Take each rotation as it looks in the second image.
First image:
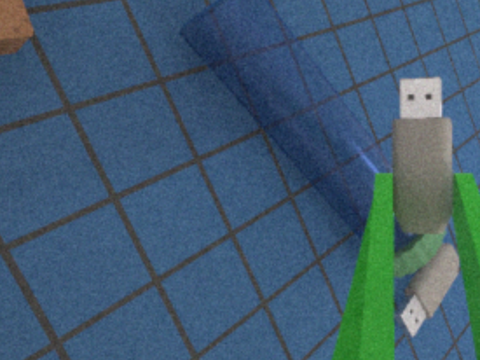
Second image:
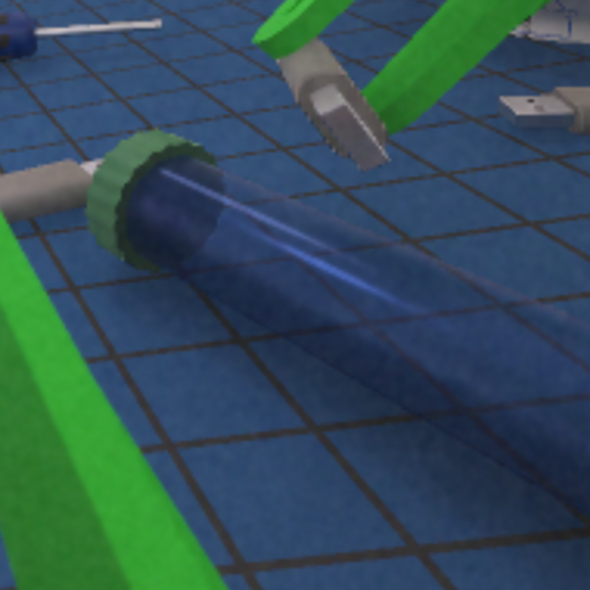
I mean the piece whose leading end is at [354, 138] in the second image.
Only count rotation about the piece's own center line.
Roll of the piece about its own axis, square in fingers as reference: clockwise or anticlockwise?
clockwise
